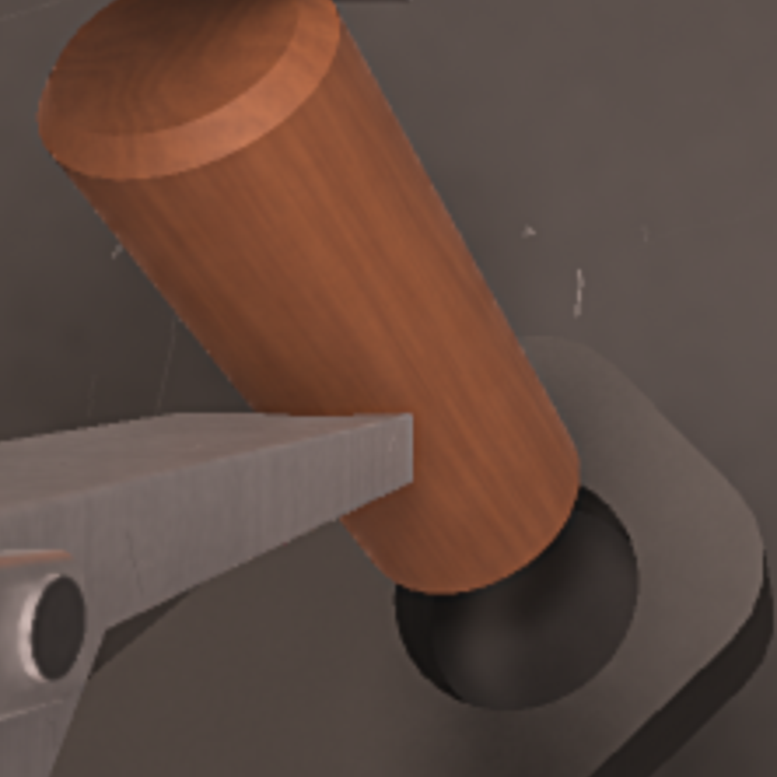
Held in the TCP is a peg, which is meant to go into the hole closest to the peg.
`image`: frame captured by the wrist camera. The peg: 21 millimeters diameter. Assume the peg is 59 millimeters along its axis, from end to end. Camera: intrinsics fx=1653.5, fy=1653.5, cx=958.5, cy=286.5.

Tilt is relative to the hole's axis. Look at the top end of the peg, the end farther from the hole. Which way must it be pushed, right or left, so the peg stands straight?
Right
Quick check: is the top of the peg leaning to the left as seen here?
Yes.
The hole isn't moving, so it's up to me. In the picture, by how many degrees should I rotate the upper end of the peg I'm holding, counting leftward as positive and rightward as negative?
-11°
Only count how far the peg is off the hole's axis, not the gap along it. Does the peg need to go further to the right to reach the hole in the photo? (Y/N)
Y
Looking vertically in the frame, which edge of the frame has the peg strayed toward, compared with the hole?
The top edge
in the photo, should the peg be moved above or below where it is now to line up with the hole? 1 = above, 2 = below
2
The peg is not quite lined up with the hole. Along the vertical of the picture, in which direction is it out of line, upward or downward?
Upward
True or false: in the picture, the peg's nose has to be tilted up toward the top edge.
True
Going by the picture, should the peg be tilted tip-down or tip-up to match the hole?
tip-up
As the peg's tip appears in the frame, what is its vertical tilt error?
Tip tilted down
